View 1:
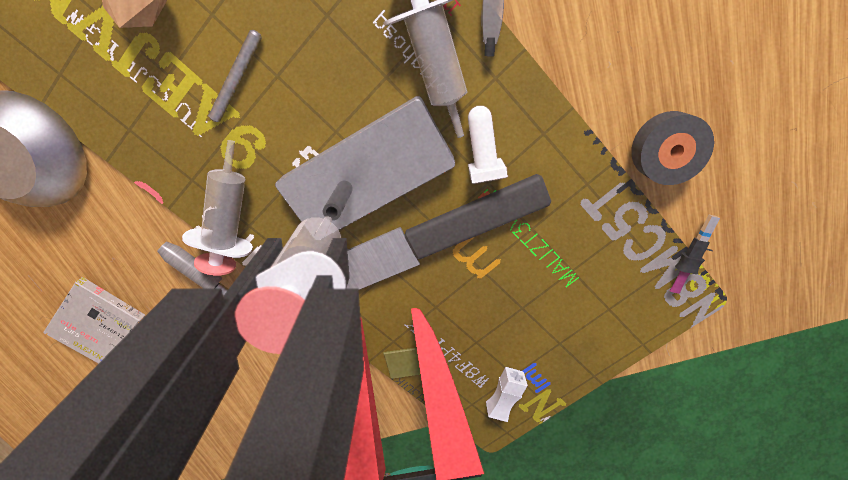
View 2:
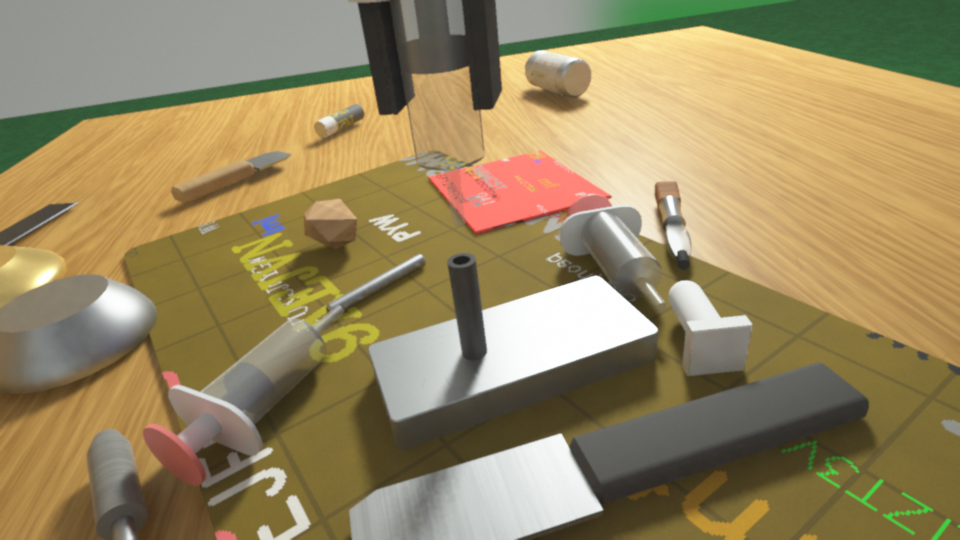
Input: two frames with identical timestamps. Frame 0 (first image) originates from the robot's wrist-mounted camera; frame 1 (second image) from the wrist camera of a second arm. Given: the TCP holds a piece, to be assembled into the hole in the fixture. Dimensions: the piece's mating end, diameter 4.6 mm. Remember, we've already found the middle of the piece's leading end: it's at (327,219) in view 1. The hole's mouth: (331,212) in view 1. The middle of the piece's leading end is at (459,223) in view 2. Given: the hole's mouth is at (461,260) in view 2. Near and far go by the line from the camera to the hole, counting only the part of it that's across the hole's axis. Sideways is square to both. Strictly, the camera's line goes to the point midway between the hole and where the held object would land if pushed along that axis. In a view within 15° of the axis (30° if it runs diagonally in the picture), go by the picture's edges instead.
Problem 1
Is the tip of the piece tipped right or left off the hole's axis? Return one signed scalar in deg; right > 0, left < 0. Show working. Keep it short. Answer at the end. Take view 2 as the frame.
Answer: Tip at (459,223)
50 mm back along its center line: (436,46)
If it were straight, that would be at (434,46)
The difference has a component of 1.8 px right
At about 3.96 px/mm, that's 1.8 / 3.96 = 0.5 mm
Its rear end leans asin(0.5 / 50) = 1° that way, so its tip points left
Answer: -1
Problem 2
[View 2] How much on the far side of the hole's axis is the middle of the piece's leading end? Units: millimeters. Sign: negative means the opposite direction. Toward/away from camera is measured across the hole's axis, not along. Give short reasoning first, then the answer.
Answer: View 2: tip at (459,223), hole at (461,260)
View 1: tip at (327,219), hole at (331,212)
Let g be the gap along the axis, d the offset away from view 2's camera, and s the offset to the right in view 2
s ≈ 0.9 mm
In view 2 it looks 11.0 mm out along the axis: 0.87 g + 0.5 d = 11.0
In view 1 it looks 4.0 mm out along the axis: 0.42 g - 0.64 d - 0.65 s = 4.0
Solving: g = 12.2 mm, d = 0.8 mm
Answer: +0.8
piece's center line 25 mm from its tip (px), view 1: (315,243)
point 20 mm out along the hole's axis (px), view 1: (322,228)
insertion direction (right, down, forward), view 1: [0.01, -0.43, 0.90]
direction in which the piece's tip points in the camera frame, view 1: [0.00, -0.43, 0.90]
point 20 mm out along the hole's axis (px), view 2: (452,200)
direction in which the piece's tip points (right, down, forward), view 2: [0.10, 0.85, 0.52]
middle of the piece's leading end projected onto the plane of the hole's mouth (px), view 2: (464,258)
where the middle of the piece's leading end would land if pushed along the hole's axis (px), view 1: (333,210)
